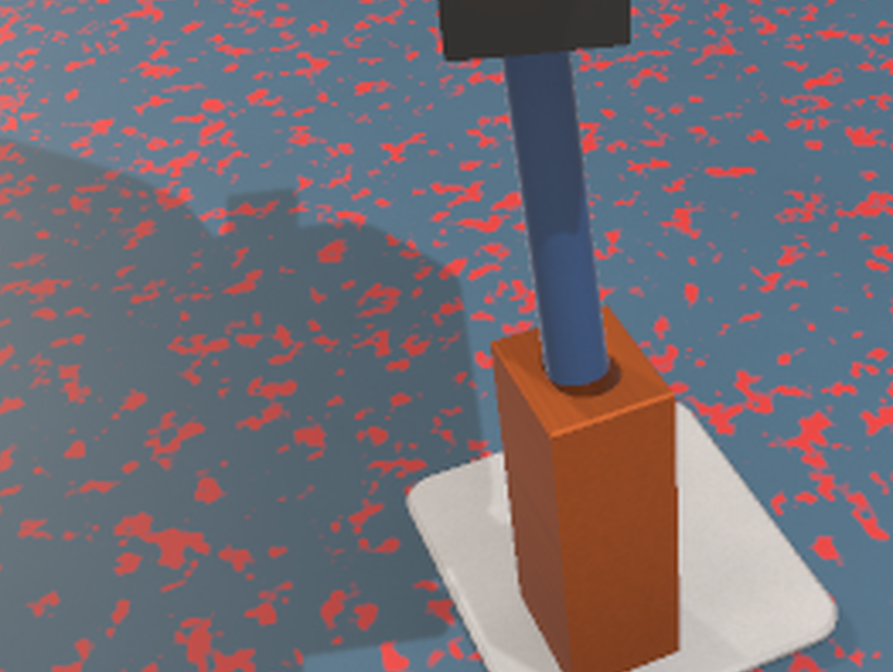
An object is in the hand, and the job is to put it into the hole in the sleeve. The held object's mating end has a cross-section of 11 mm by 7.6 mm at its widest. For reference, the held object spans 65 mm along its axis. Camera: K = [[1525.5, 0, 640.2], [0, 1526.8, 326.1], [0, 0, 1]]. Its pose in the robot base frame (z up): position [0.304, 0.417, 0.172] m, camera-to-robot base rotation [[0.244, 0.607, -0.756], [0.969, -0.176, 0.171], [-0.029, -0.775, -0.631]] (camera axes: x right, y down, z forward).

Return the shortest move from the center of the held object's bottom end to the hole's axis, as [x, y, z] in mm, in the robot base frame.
[-0.3, 0.6, 0.0]
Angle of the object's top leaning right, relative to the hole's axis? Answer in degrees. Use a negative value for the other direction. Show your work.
Tip at (575, 361)
30 mm back along its center line: (545, 133)
If it were straight, that would be at (560, 153)
The difference has a component of 13.5 px left
At about 9.03 px/mm, that's 13.5 / 9.03 = 1.5 mm
Its top leans asin(1.5 / 30) = 3° that way, so its tip points right
=> -3
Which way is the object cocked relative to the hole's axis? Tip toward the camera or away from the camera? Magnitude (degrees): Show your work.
Tip at (575, 361)
30 mm back along its center line: (545, 133)
If it were straight, that would be at (560, 153)
The difference has a component of 23.9 px away from the camera
At about 4.84 px/mm, that's 23.9 / 4.84 = 4.9 mm
Its top leans asin(4.9 / 30) = 9° that way, so its tip points toward the camera
=> 9 degrees toward
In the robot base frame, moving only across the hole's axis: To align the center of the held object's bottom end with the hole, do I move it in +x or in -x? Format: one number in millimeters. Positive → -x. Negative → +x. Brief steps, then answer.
Move right ≈ 0.5 mm, along [0.17, 0.99, 0.00]
Move away from the camera ≈ 0.4 mm, along [-0.99, 0.17, 0.00]
x: 0.5 × 0.17 + 0.4 × -0.99 = -0.3 mm
=> +0.3
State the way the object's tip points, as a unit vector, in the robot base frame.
[0.17, 0.02, -0.99]
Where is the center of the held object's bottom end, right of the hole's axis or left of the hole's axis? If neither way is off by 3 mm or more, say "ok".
ok
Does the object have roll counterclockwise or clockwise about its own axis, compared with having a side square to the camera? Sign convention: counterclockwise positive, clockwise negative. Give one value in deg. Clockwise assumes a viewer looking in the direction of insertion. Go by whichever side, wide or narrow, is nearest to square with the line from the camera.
+3
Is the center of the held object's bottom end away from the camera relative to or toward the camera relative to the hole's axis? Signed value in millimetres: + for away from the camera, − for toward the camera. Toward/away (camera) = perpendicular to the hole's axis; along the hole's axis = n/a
-0.4
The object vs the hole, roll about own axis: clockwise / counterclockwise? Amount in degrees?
16 degrees clockwise
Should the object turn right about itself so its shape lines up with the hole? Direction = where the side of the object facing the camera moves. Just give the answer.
yes
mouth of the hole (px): (580, 365)
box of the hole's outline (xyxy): [541, 336, 619, 396]
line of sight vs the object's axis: 59 degrees
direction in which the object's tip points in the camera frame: [0.09, 0.86, 0.50]
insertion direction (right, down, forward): [0.03, 0.77, 0.63]
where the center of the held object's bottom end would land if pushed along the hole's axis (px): (576, 368)
